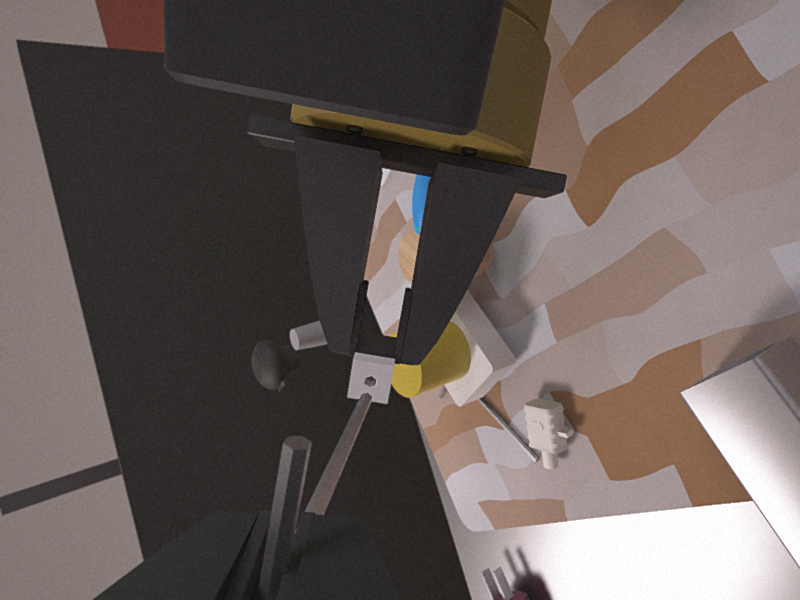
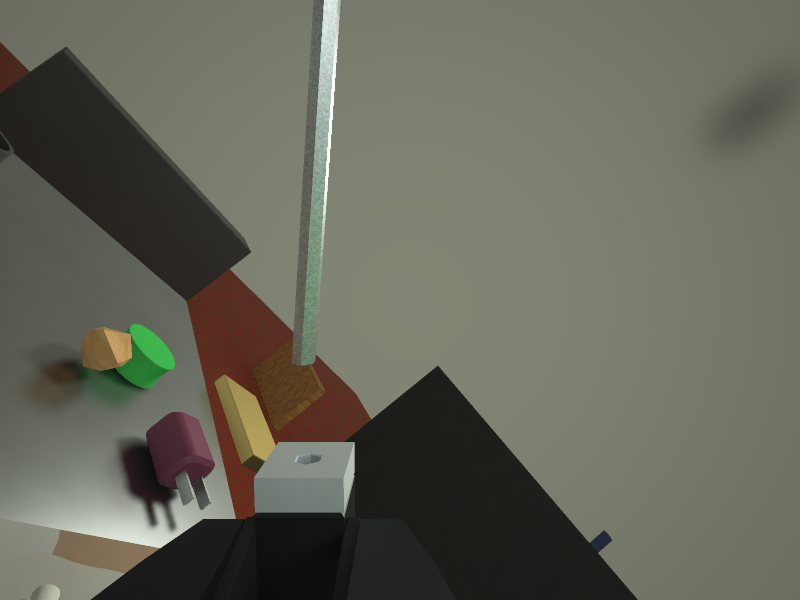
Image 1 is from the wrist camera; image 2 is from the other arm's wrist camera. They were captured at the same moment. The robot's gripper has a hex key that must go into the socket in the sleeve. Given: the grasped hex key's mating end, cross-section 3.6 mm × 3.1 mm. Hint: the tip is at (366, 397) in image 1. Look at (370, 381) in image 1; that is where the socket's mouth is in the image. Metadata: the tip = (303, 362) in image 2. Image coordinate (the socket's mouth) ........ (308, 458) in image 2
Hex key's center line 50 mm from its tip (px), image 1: (319, 502)
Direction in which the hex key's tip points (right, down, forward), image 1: [0.09, -0.20, 0.98]
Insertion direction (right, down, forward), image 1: [0.00, -0.32, 0.95]
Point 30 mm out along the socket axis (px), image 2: (304, 268)
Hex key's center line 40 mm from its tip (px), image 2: (322, 74)
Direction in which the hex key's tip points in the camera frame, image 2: [-0.11, 0.97, 0.20]
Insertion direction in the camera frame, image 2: [0.00, 0.99, 0.10]
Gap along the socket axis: 16 mm
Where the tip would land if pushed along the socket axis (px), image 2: (306, 468)
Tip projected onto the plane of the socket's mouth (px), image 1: (371, 371)

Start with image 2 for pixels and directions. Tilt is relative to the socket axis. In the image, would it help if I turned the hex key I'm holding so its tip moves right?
Yes

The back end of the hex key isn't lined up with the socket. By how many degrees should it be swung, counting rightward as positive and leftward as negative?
-5°

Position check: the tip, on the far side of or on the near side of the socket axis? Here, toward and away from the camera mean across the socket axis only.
Near side

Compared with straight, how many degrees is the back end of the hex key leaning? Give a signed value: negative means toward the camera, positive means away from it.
-7°
